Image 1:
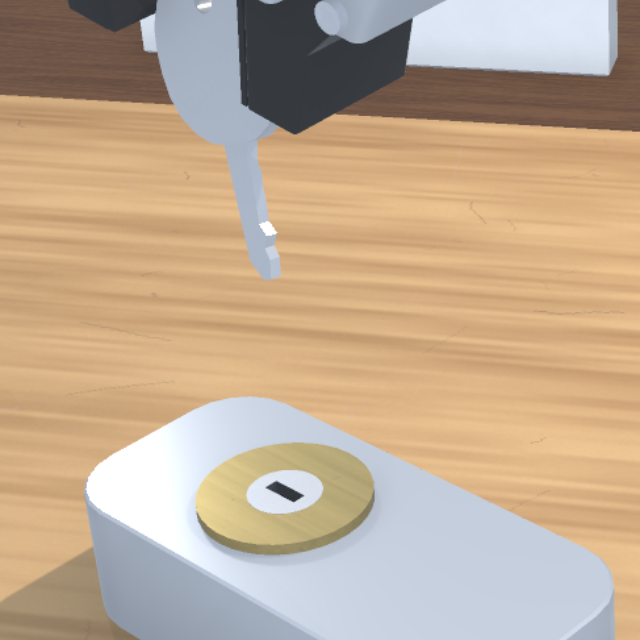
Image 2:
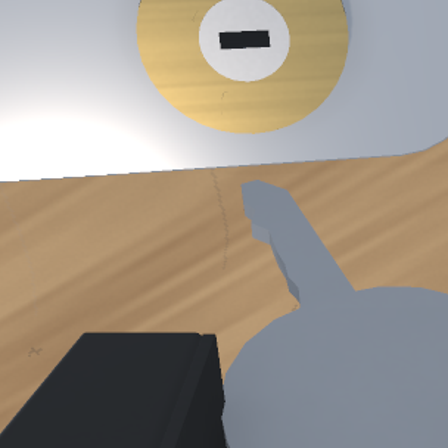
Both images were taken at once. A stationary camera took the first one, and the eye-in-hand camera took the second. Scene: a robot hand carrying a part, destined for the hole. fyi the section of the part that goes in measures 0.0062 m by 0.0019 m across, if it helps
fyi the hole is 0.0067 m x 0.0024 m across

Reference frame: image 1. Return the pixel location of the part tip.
(272, 277)
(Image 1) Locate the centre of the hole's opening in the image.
(284, 491)
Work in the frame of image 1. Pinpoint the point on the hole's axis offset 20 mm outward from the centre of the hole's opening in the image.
(272, 384)
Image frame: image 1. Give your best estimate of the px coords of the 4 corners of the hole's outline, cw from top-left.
(265, 487), (276, 480), (304, 495), (293, 502)
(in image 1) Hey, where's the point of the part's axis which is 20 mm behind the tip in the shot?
(243, 147)
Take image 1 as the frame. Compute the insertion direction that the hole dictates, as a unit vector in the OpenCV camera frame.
[0.03, 0.87, 0.50]
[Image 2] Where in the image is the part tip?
(250, 189)
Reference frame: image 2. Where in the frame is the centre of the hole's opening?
(244, 39)
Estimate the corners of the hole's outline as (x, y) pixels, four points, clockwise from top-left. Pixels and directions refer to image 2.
(218, 32), (268, 29), (270, 46), (220, 49)
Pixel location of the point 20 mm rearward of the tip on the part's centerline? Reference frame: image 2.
(323, 305)
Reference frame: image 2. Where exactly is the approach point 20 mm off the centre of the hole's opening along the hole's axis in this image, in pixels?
(245, 100)
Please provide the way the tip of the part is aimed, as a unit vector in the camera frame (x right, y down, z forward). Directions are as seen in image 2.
[-0.47, -0.59, 0.65]
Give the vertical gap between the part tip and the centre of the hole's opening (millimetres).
37.6
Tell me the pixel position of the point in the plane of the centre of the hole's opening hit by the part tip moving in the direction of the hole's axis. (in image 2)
(248, 56)
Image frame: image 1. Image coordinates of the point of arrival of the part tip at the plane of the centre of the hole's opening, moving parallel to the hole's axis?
(294, 484)
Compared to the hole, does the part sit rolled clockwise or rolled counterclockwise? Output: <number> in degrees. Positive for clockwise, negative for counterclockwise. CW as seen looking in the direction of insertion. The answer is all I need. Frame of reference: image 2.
0
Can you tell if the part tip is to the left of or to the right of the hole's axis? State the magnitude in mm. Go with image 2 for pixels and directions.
0.4 mm right
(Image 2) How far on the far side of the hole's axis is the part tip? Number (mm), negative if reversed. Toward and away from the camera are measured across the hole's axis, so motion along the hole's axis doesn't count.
2.4
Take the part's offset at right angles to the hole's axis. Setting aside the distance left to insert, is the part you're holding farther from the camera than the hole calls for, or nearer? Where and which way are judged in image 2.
Farther
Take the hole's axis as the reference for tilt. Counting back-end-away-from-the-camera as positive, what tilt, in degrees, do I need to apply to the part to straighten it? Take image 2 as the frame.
-6 degrees
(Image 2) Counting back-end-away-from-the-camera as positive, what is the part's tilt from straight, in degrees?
6 degrees
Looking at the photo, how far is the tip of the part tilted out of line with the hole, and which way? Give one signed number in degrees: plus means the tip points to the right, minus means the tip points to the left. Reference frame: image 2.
-19°
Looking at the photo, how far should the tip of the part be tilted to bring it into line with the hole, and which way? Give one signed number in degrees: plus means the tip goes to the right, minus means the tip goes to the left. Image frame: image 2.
19°
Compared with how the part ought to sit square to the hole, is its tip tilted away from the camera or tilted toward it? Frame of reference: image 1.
Toward it
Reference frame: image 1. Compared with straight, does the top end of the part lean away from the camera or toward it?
away
